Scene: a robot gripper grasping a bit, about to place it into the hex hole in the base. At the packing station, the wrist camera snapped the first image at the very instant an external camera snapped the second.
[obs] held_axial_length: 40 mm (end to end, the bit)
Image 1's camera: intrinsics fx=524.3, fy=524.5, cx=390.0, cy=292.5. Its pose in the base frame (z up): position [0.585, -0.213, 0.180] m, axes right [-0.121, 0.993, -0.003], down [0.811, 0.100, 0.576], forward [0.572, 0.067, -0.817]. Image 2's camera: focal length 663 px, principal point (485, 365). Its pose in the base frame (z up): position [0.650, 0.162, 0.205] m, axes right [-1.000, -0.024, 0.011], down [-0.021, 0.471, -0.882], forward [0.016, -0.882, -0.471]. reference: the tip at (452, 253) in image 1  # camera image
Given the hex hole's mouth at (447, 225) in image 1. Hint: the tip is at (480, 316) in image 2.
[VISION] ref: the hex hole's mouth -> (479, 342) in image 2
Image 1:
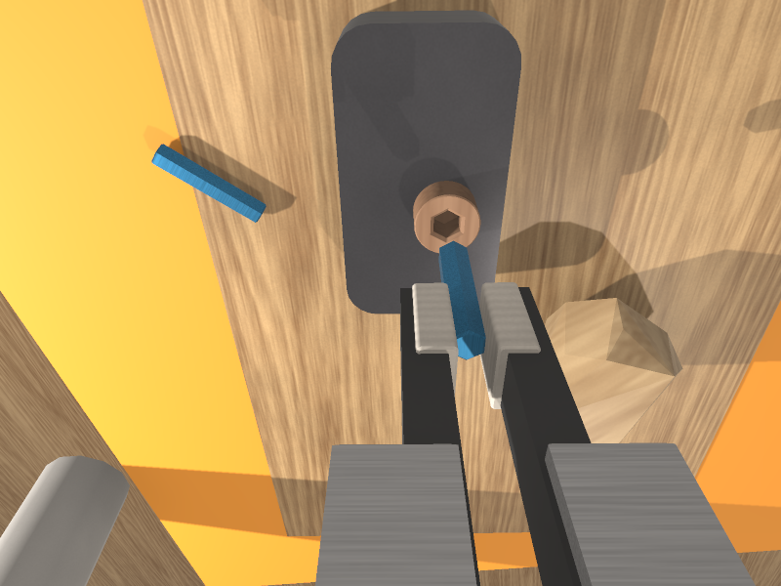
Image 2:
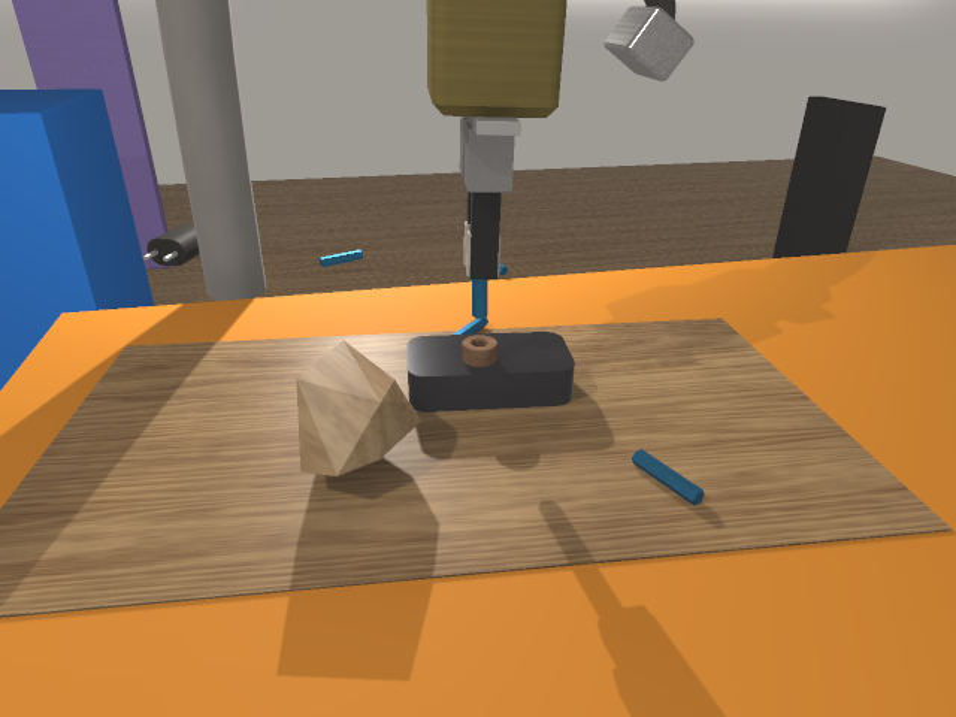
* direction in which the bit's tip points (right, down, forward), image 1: [0.01, -0.58, 0.81]
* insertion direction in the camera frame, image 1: [0.00, -0.58, 0.82]
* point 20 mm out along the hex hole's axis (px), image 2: (480, 311)
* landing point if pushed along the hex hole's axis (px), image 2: (479, 342)
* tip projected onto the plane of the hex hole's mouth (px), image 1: (447, 225)
